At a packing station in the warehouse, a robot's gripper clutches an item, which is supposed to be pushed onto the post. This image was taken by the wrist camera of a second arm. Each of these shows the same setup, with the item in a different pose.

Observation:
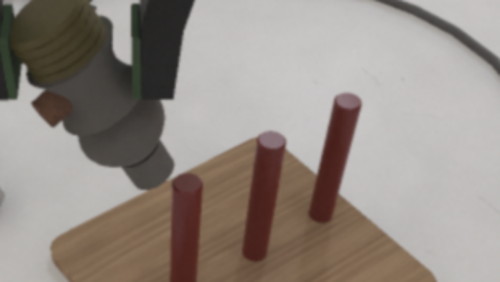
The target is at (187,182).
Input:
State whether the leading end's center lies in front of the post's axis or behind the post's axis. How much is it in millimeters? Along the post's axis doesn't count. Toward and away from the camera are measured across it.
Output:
0.7 mm in front

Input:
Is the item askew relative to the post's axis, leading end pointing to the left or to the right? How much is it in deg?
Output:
27.8° right

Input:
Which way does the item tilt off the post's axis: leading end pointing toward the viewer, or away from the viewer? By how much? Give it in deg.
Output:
0.5° toward

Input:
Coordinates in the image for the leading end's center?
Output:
(154,173)

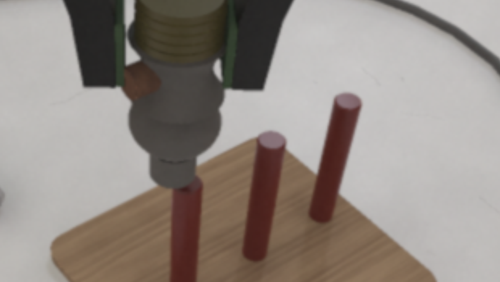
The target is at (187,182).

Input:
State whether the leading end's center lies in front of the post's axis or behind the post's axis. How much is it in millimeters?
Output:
0.4 mm in front

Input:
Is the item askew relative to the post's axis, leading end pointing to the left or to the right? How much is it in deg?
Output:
1.2° left

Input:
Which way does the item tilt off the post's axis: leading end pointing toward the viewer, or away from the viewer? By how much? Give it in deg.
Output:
0.1° toward

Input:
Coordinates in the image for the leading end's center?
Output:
(172,173)

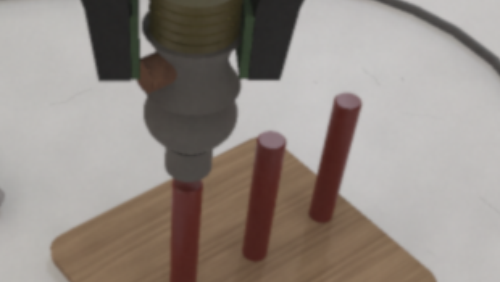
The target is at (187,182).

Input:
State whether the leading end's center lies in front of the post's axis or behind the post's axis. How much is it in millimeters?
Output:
0.0 mm

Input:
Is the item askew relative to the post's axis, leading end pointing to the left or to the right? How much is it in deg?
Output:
0.0°

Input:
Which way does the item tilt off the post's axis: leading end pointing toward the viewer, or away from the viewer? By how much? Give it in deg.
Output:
0.0°

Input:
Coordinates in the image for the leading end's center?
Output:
(188,166)

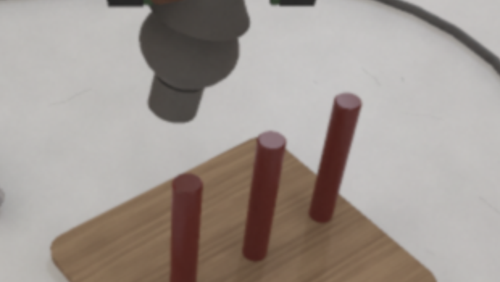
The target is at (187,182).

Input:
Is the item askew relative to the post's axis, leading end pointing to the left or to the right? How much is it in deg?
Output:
12.0° left

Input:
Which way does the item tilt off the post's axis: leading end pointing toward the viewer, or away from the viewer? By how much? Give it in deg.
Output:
3.1° toward

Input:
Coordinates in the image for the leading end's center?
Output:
(172,107)

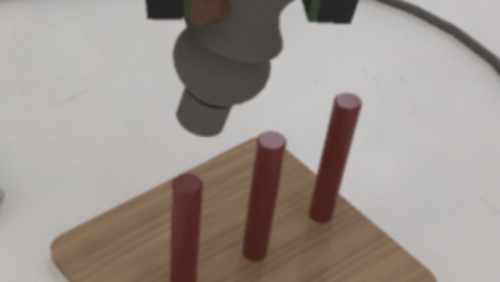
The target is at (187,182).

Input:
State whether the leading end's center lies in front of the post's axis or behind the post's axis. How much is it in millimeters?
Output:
0.3 mm behind

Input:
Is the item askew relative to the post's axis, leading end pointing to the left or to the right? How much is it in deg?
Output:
14.3° left

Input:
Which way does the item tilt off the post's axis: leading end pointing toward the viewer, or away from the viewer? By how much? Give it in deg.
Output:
1.5° toward

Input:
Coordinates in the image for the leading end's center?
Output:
(199,120)

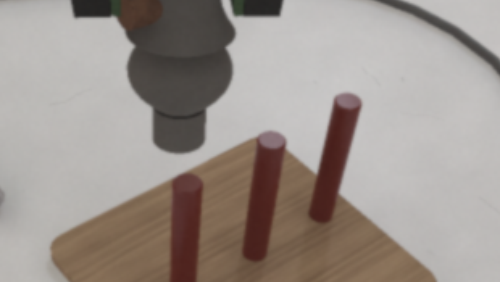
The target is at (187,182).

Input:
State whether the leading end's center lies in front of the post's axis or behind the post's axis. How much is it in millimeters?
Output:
12.8 mm in front

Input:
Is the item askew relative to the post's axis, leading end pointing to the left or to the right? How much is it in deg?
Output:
0.7° right

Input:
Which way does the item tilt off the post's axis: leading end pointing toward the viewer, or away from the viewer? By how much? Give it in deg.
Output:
8.9° toward

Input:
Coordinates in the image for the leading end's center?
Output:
(178,139)

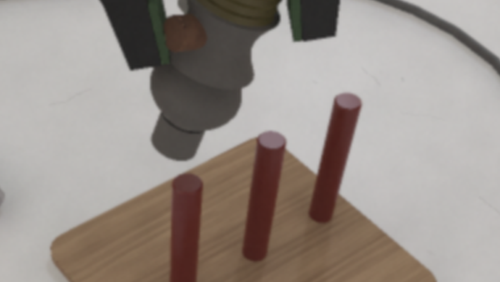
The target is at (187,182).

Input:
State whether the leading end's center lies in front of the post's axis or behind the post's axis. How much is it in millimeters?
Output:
1.8 mm behind

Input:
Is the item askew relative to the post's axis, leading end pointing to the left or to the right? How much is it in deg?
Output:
17.3° left

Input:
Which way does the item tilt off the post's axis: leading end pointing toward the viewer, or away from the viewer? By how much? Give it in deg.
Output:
5.4° toward

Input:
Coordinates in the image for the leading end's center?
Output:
(173,145)

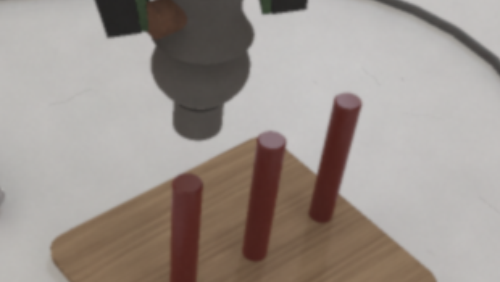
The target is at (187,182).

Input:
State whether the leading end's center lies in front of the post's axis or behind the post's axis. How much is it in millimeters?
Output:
0.9 mm behind

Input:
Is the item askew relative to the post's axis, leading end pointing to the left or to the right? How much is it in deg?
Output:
0.0°

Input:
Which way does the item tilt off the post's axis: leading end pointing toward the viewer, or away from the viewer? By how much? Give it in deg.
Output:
0.0°

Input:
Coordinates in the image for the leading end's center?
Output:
(197,124)
